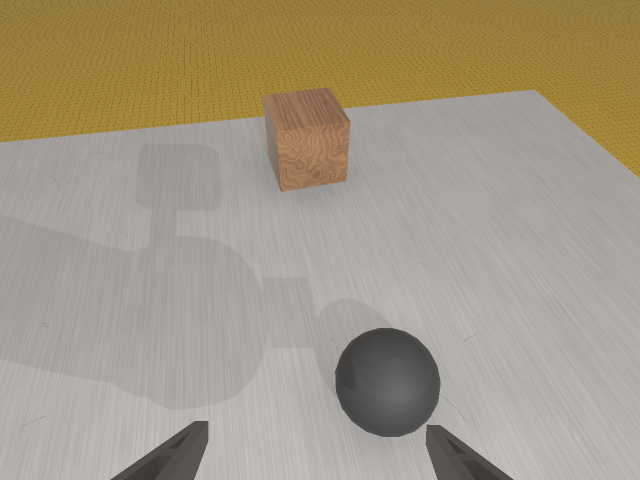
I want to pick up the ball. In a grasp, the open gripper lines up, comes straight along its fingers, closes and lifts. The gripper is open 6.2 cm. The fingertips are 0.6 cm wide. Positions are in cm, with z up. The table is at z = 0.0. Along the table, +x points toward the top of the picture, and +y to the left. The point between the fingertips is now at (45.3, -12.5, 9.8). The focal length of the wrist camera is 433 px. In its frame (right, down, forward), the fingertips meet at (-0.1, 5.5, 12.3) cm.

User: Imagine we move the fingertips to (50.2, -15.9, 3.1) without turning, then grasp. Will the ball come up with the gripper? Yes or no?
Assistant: Yes

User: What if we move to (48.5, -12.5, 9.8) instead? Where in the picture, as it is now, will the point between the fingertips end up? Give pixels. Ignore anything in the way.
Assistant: (317, 335)

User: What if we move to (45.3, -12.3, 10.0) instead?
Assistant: (311, 431)
